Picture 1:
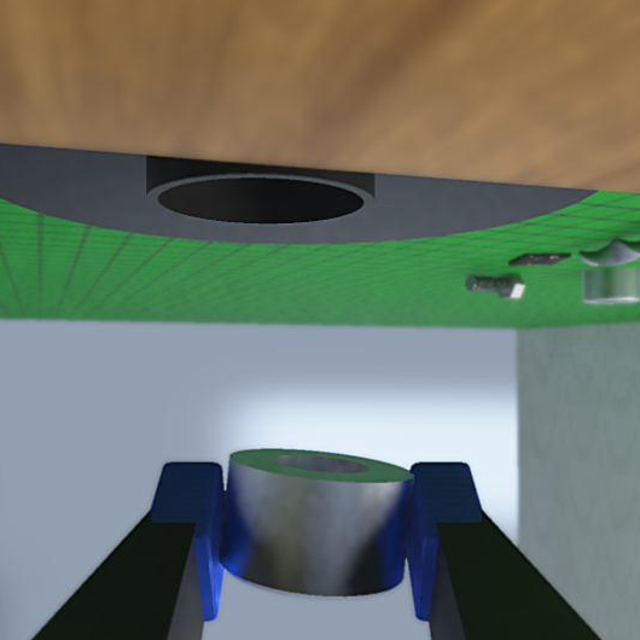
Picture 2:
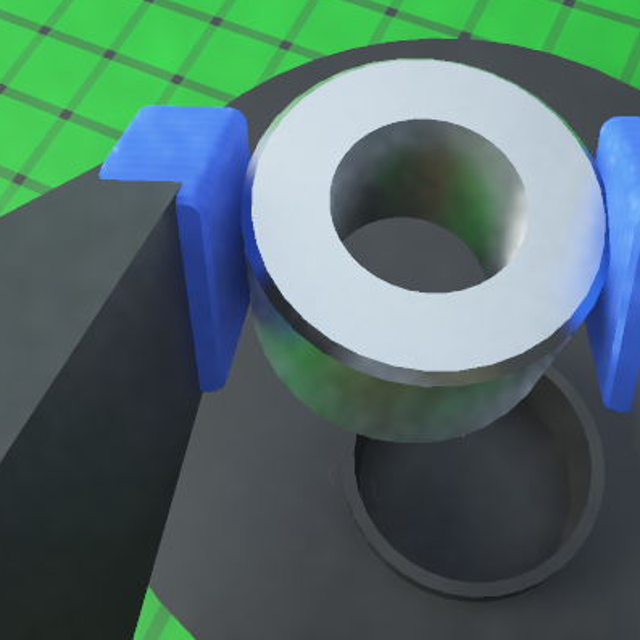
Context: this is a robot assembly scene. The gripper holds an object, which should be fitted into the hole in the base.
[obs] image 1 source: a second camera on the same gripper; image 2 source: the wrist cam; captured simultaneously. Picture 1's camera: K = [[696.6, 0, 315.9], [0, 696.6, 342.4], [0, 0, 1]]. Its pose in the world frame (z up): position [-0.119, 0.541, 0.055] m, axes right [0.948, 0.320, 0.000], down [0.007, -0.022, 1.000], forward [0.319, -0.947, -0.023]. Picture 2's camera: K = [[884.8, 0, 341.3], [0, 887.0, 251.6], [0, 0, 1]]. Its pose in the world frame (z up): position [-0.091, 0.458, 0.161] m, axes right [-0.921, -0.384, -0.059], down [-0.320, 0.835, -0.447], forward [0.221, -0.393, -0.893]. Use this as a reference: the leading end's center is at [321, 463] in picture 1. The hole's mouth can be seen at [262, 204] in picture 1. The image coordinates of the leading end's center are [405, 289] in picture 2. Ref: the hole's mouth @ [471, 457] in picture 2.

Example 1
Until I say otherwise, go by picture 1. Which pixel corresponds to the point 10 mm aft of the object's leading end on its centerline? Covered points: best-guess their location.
[315, 518]

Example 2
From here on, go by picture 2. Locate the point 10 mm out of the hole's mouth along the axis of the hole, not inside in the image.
[476, 440]

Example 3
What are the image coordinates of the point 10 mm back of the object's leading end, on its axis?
[417, 247]

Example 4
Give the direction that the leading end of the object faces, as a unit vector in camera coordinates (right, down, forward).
[-0.04, 0.45, 0.89]

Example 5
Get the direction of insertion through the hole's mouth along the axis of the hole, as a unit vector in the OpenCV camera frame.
[0.06, 0.45, 0.89]

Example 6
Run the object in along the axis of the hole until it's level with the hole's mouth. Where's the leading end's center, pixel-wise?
[404, 411]

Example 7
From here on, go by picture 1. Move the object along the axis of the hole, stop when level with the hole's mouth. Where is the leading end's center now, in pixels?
[321, 212]

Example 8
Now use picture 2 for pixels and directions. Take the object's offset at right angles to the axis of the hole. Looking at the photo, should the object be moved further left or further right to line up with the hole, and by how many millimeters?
Further right, 11.0 mm

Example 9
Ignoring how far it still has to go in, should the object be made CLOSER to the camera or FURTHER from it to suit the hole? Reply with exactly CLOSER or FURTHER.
CLOSER

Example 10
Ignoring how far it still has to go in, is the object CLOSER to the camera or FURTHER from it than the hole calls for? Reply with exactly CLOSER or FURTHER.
FURTHER
